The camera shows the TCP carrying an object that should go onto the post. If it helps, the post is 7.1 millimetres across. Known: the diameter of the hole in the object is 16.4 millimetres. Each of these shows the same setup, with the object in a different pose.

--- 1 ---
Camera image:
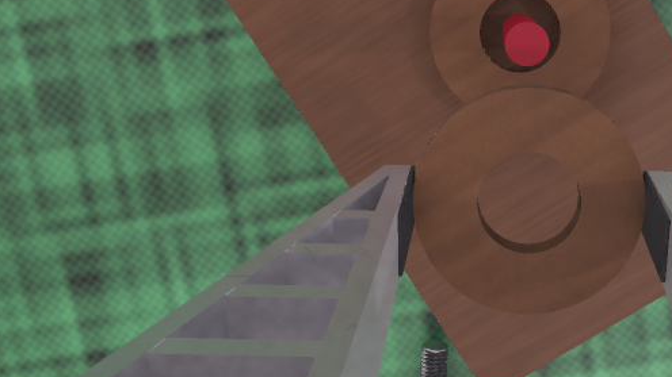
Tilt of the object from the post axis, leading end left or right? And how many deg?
0 degrees
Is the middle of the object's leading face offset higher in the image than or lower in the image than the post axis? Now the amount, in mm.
24.6 mm lower
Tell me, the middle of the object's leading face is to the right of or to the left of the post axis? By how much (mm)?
0.2 mm right

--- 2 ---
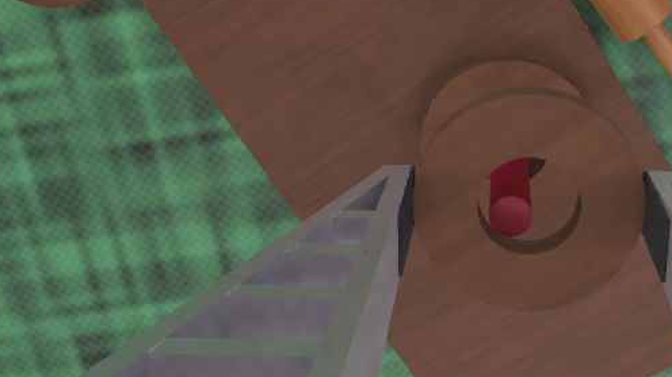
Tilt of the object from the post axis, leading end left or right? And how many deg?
0 degrees
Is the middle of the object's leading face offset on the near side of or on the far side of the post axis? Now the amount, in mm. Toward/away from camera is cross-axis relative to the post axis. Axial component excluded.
3.9 mm to the near side
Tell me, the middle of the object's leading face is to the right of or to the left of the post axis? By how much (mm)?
3.0 mm right

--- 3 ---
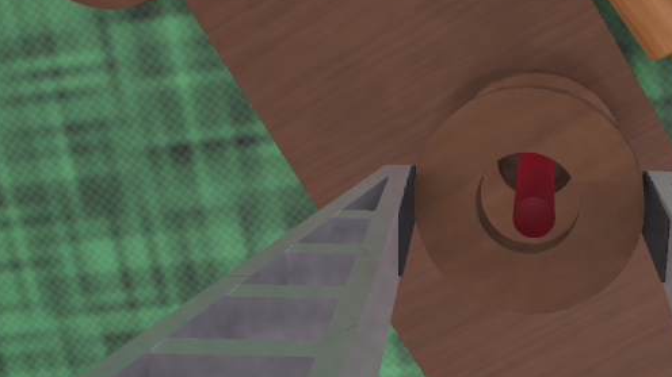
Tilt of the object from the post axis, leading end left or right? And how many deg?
5 degrees right
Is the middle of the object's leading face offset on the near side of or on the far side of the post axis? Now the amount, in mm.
4.6 mm to the near side
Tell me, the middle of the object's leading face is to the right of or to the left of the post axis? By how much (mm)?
0.8 mm left

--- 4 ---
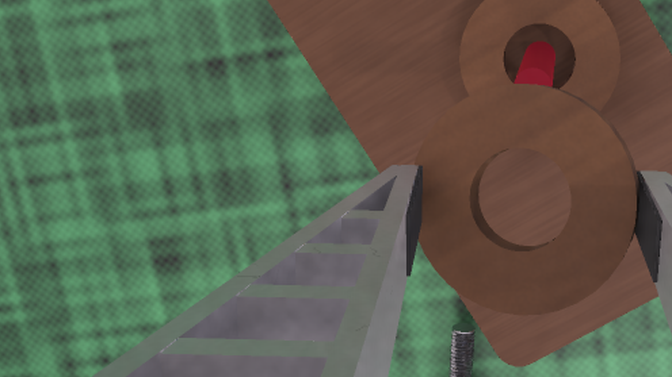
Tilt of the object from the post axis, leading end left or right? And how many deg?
10 degrees right
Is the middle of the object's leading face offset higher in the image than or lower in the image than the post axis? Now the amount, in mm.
14.1 mm lower

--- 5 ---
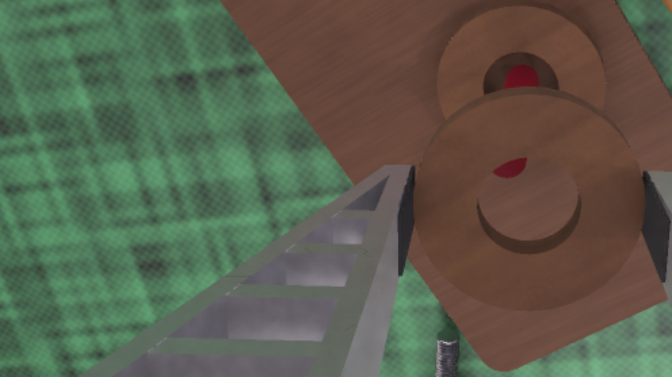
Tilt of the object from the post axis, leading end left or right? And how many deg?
4 degrees left
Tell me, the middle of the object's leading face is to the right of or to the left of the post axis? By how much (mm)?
4.6 mm right
